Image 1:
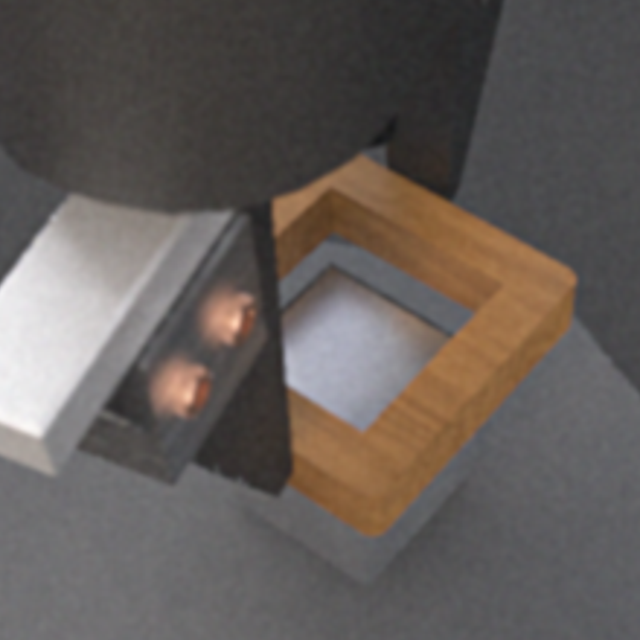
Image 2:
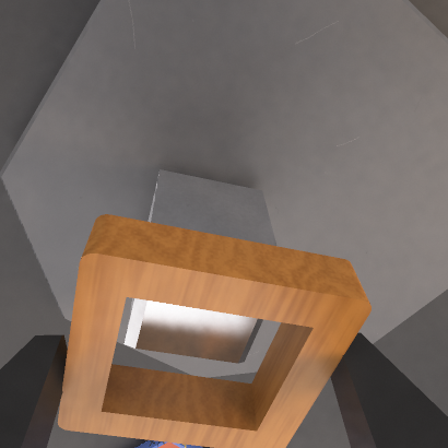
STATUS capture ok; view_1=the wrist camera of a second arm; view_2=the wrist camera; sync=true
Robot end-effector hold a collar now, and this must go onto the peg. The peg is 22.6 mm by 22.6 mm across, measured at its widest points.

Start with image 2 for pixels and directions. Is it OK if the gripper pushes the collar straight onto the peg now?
Yes. It's lined up and straight, so push it straight on.
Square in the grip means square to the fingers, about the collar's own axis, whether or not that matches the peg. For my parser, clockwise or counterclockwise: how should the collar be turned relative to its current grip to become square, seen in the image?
counterclockwise
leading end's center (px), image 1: [348, 345]
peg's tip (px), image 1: [342, 353]
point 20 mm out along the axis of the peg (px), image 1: [334, 238]
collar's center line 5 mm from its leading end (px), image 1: [346, 318]
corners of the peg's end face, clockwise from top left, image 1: [230, 366], [332, 268], [455, 341], [355, 446]
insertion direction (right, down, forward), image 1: [-0.03, 0.55, 0.83]
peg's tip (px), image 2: [200, 320]
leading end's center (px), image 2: [199, 326]
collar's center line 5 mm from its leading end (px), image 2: [199, 353]
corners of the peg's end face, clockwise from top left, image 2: [155, 269], [270, 289], [238, 363], [135, 348]
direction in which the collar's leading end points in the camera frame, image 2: [-0.02, -0.47, 0.88]
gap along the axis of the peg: 0.0018 m
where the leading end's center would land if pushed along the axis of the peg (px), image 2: [199, 316]
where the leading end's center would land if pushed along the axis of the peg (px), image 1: [349, 355]
